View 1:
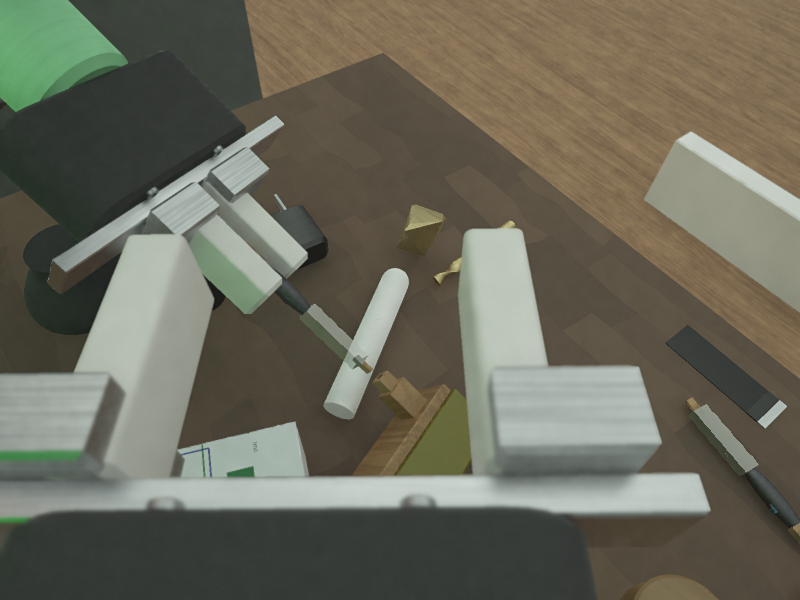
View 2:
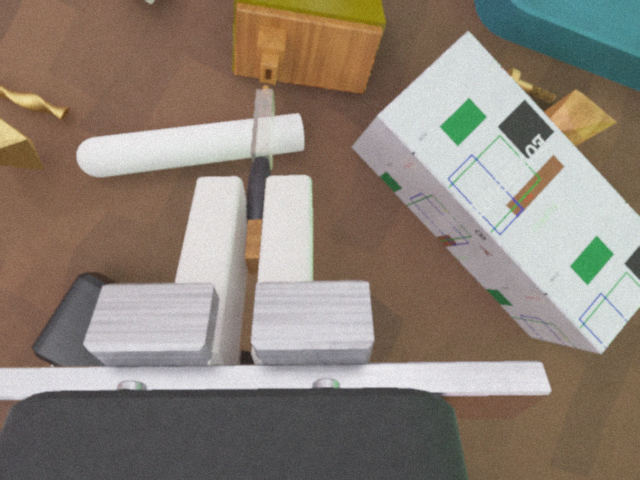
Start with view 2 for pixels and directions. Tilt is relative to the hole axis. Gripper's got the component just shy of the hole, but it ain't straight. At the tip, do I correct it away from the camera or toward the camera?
Toward
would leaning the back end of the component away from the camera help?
yes
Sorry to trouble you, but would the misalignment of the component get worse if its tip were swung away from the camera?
Yes
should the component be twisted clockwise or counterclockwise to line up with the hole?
clockwise
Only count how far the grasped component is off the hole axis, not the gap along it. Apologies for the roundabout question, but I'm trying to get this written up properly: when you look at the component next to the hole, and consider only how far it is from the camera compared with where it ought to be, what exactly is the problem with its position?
It's too far from the camera
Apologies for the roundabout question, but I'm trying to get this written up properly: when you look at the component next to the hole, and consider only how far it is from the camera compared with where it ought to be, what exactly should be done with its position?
Move it closer to the camera
